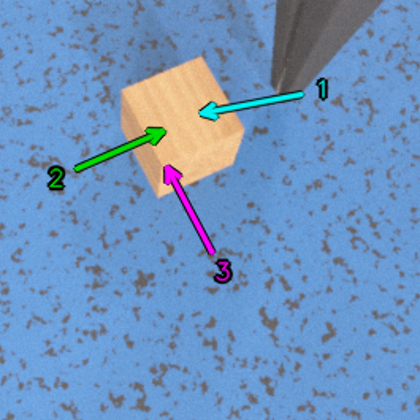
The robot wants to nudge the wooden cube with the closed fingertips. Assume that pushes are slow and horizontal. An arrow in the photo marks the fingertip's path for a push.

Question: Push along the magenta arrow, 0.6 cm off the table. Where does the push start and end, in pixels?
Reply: From (211, 252) to (167, 168)

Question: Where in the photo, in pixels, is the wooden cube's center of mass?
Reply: (179, 128)

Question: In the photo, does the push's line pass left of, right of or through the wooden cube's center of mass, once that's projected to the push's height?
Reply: Left of it

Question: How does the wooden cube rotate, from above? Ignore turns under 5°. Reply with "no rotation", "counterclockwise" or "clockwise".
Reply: clockwise
